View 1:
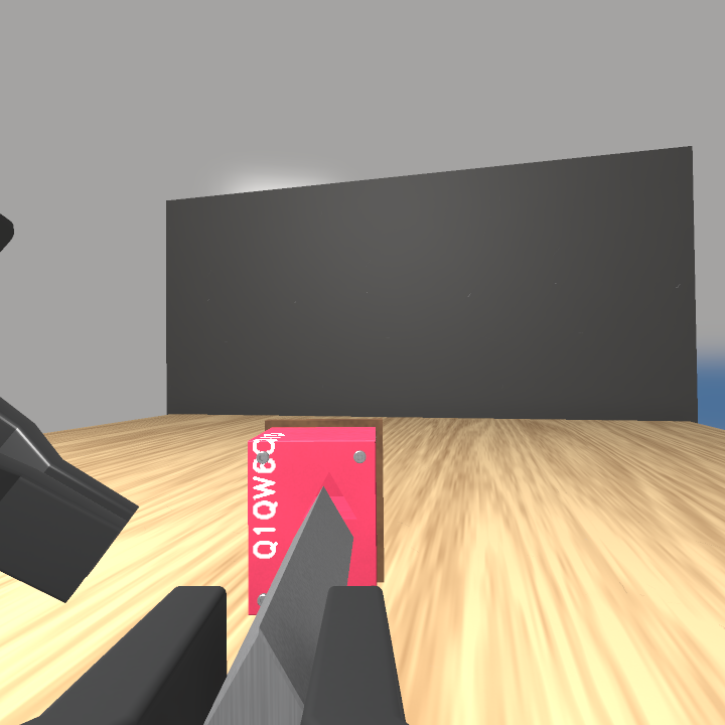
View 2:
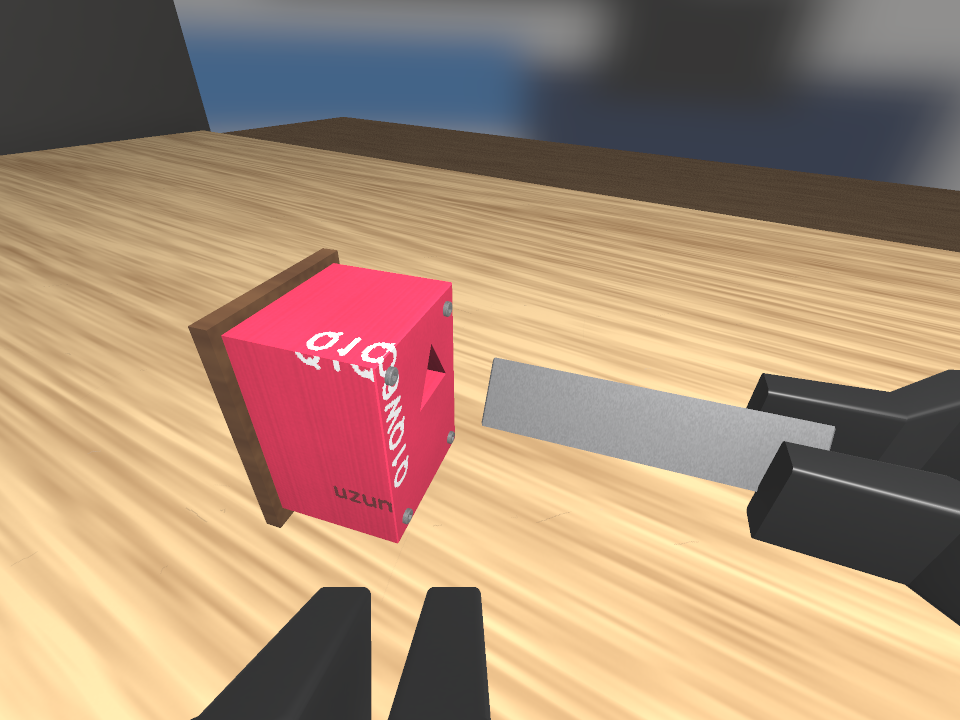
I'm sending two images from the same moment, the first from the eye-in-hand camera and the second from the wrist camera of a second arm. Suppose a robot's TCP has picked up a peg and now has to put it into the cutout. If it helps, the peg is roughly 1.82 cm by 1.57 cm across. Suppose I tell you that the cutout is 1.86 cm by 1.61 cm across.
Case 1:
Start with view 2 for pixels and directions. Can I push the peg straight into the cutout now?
Yes. It's lined up and straight, so slide it straight in.
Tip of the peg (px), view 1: (323, 519)
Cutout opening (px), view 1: (329, 503)
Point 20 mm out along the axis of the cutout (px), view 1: (322, 522)
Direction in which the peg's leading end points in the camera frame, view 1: [0.02, 0.01, 1.00]
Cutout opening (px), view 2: (432, 376)
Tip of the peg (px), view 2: (491, 389)
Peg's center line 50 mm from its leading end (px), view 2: (687, 432)
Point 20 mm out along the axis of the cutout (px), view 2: (502, 391)
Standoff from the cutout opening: 17.1 mm
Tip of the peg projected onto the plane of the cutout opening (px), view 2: (433, 376)
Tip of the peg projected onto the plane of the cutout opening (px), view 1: (329, 503)
